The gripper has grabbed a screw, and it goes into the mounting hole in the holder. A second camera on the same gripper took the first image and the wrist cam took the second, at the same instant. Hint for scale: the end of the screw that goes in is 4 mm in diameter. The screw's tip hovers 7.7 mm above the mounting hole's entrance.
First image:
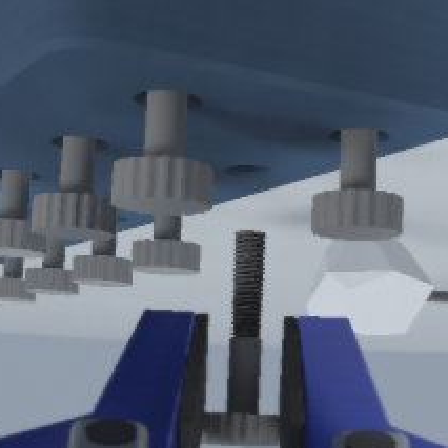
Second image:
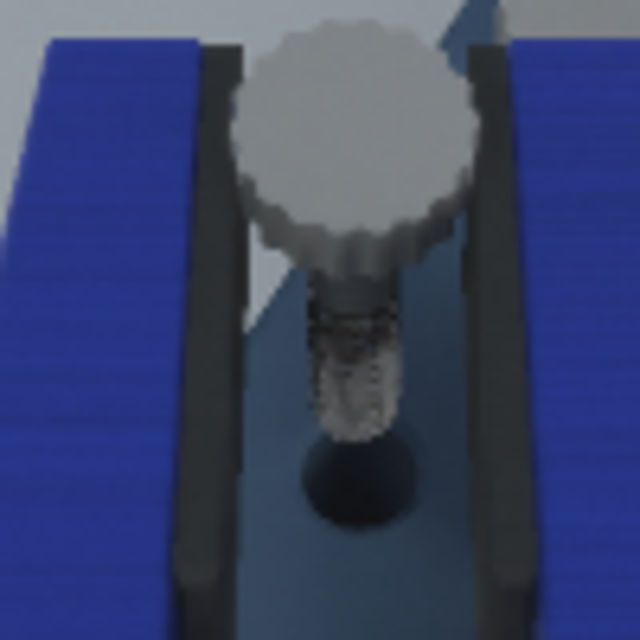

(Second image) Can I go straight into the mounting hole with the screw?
Yes. It's lined up and straight, so push it straight in.
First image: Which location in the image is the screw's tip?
(250,232)
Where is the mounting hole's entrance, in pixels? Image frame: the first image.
(251,171)
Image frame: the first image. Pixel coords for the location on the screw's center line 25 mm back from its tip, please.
(240,438)
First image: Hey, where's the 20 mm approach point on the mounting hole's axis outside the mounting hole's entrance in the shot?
(243,333)
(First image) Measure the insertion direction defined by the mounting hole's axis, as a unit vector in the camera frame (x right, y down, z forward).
[0.05, -0.97, 0.23]
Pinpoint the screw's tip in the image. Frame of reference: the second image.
(354,402)
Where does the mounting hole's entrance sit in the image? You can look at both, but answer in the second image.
(359,470)
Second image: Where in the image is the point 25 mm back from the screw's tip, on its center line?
(353,134)
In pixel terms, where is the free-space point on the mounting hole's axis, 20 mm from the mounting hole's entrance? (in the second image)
(360,282)
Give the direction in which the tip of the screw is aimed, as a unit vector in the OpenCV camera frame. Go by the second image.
[0.00, 0.54, 0.84]
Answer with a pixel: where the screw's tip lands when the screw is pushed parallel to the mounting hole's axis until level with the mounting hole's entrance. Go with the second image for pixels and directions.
(354,469)
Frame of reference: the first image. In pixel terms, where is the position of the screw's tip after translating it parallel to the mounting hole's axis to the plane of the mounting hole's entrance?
(253,171)
